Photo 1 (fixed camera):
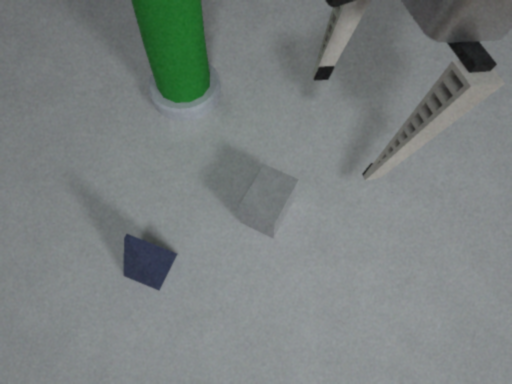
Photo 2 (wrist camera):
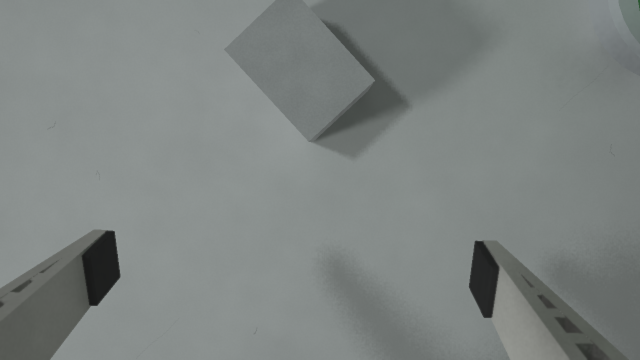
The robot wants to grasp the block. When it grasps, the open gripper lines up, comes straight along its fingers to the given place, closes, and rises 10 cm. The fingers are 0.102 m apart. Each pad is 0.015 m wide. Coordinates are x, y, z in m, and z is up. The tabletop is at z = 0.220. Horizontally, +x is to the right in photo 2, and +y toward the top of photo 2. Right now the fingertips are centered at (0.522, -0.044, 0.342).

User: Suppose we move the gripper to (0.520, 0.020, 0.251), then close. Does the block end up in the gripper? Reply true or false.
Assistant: true
